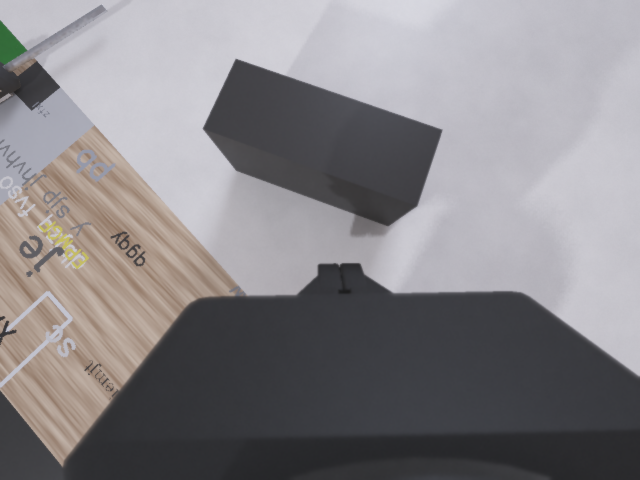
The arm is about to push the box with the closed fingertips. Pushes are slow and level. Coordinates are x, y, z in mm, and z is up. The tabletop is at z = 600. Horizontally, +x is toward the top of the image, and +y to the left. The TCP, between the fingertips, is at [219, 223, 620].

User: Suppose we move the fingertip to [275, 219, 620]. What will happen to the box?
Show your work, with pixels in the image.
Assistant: The push goes from [339, 274] to [345, 169].
In the image, it goes mostly up.
The center of mass is at [322, 153].
The push's line passes right of the center of mass.
Pushing up, right of the center of mass, turns it counterclockwise.
Answer: It slides, and turns counterclockwise by about 20° (seen from above).

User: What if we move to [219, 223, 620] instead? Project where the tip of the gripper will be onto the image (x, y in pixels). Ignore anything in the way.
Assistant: [340, 274]

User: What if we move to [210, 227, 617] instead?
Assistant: [331, 293]

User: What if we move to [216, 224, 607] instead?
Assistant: [335, 281]

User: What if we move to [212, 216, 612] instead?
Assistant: [351, 288]
